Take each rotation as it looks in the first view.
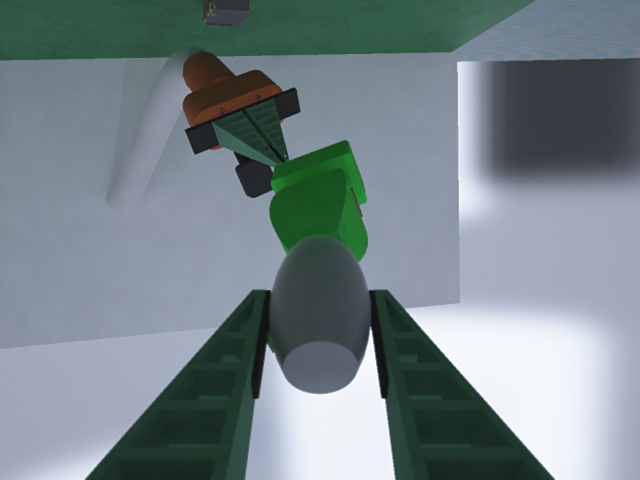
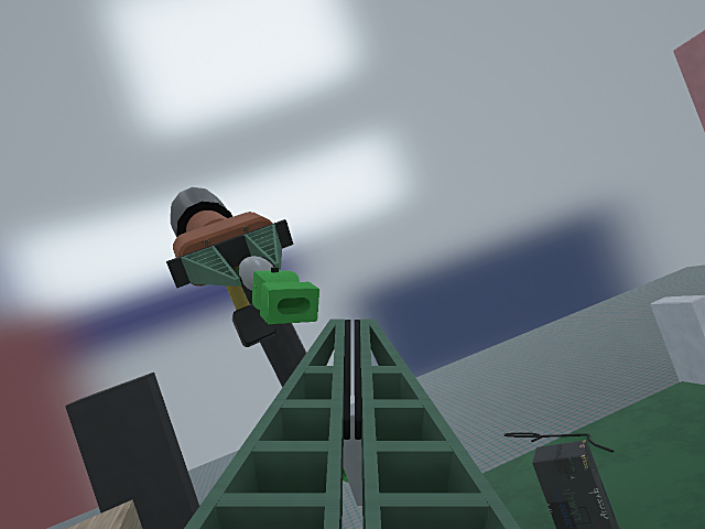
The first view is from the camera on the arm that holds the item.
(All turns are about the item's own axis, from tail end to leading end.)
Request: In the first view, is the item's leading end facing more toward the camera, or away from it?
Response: Away
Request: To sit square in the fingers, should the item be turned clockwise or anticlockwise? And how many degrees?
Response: Clockwise, 21°
